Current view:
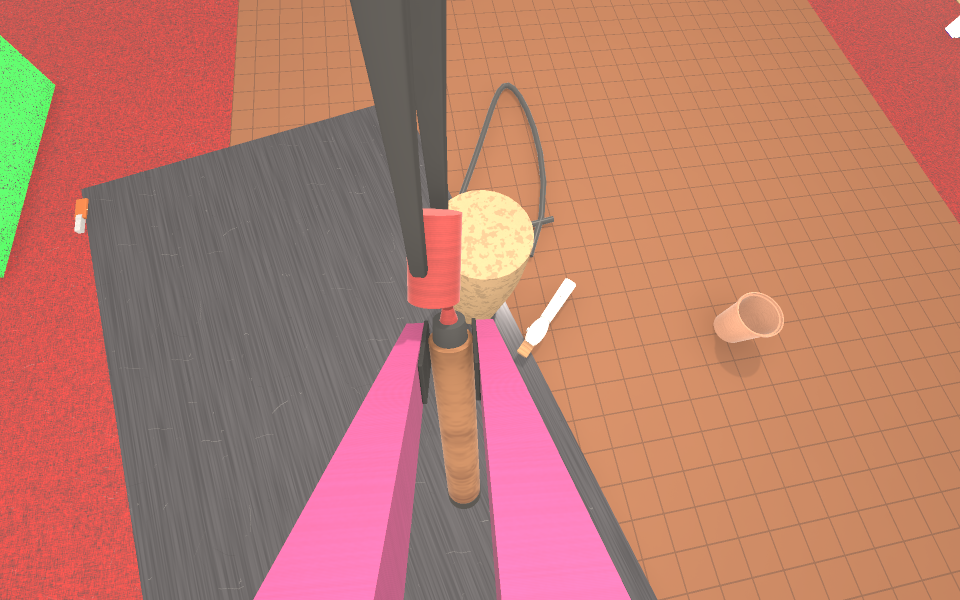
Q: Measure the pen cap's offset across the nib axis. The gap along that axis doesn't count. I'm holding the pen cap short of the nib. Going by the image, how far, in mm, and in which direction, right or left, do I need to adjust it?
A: 4.3 mm, right
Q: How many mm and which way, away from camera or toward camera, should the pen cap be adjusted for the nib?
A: 1.7 mm toward the camera.
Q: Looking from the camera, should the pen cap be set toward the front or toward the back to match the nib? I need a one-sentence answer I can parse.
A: It should be set toward the front.
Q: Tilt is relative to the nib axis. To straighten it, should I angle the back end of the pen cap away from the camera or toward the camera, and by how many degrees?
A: Toward the camera, 14 degrees
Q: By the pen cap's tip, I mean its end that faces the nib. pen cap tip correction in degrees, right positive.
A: 6
